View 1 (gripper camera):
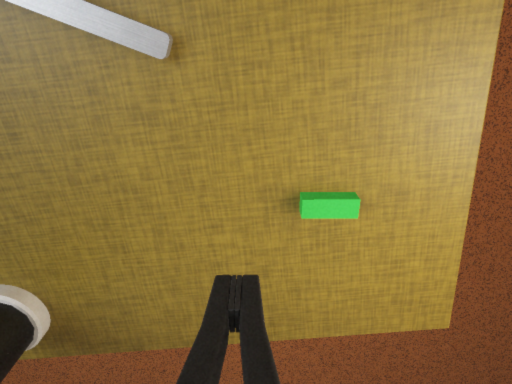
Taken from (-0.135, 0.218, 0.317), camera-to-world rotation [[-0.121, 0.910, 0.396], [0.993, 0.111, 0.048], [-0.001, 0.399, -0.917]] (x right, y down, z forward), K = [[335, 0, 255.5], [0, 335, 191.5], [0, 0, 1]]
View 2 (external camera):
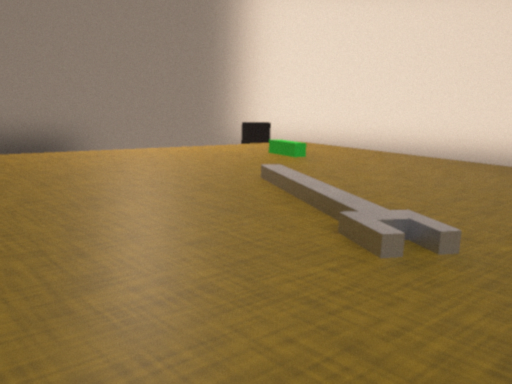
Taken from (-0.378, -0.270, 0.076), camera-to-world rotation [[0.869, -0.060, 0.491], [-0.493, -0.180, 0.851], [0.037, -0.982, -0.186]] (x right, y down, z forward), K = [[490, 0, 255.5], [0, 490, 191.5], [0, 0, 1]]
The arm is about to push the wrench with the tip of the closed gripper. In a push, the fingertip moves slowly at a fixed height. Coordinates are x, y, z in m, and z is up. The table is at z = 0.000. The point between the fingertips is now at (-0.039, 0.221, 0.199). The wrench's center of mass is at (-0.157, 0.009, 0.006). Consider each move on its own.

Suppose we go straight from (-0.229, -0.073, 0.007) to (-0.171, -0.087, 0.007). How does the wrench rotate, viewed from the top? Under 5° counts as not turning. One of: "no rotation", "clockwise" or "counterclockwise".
counterclockwise

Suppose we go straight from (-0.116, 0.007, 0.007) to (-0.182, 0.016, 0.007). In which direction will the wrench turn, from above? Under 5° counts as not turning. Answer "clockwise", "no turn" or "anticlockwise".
anticlockwise

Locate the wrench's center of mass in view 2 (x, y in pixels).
(327, 198)

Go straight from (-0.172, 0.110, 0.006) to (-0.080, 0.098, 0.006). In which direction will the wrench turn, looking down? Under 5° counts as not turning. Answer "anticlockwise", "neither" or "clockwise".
clockwise

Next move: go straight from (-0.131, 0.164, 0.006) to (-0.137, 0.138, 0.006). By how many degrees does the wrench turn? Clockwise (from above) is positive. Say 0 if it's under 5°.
0

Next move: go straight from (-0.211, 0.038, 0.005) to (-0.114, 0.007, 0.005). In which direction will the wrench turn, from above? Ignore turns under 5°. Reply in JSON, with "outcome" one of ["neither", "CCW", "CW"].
{"outcome": "CW"}

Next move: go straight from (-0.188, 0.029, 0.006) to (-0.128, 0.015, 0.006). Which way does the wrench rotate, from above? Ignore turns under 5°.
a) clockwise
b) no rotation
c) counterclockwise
a

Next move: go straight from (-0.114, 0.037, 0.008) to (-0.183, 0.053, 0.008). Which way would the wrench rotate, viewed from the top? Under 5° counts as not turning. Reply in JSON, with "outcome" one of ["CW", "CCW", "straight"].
{"outcome": "CCW"}

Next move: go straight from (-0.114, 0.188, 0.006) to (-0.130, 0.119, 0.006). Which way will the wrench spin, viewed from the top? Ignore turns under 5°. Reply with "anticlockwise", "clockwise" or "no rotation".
no rotation
